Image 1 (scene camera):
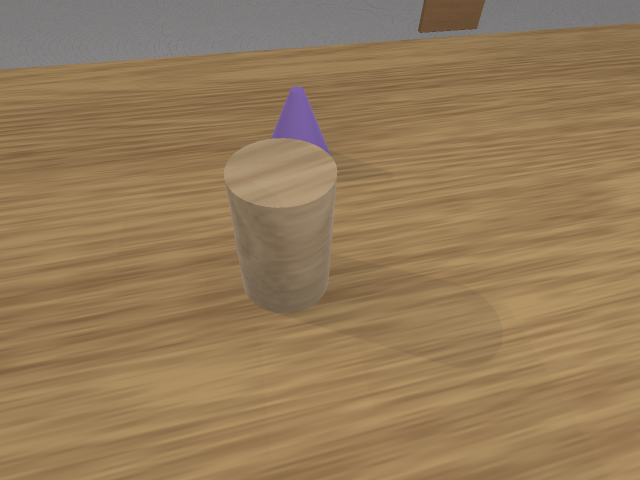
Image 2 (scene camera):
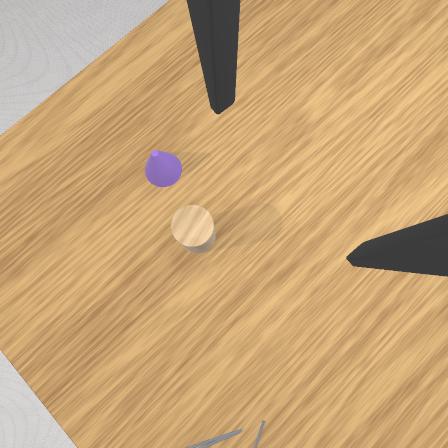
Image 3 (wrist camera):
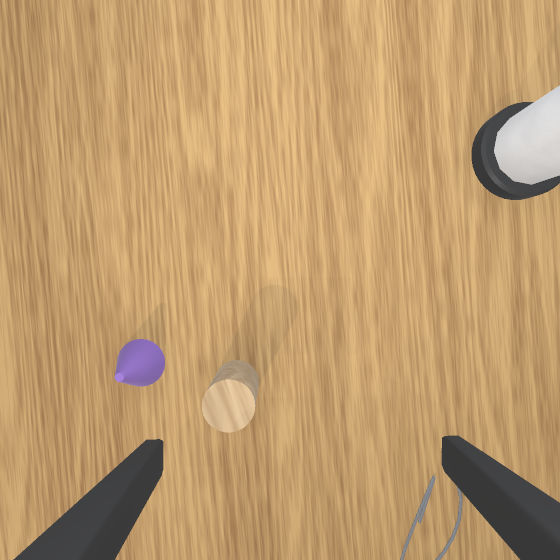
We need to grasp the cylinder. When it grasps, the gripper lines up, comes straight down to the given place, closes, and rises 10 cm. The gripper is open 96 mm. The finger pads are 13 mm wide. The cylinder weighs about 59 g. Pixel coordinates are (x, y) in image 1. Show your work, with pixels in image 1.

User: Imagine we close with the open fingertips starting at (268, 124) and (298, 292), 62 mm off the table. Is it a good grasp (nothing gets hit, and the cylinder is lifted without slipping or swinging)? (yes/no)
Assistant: Way in: clear.
The fingers overlap it by 5 mm from their tips.
Width at the pads: 42 mm
Once gripped, the pads press on it head-on.
Weight: about 59 g
Center of mass: (283, 230), 1 mm horizontally from the middle of where it's gripped
The pads can hold that.
Answer: yes
